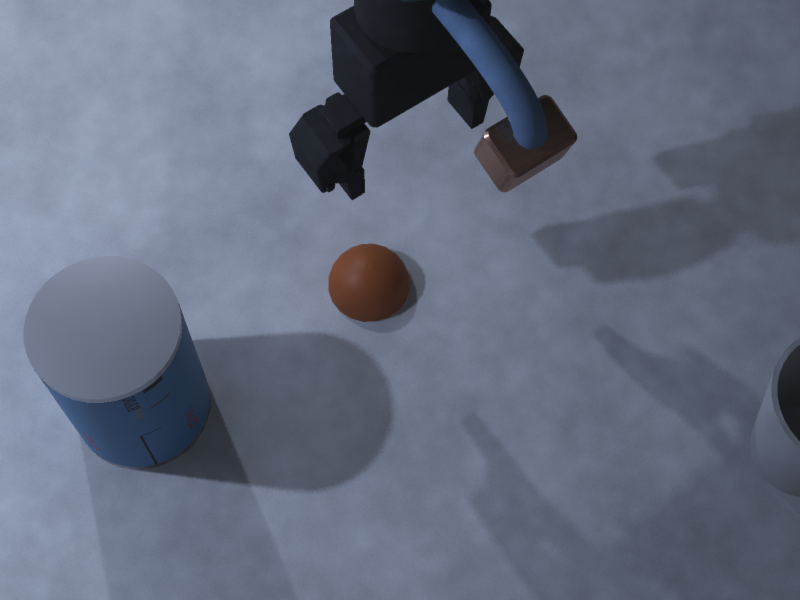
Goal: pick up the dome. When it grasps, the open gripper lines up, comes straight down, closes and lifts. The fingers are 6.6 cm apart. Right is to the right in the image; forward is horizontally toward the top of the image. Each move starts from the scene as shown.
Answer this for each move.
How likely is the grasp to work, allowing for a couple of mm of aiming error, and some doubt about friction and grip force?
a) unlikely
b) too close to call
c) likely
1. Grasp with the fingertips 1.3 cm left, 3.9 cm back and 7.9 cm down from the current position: a
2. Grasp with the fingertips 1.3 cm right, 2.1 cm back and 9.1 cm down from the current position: a
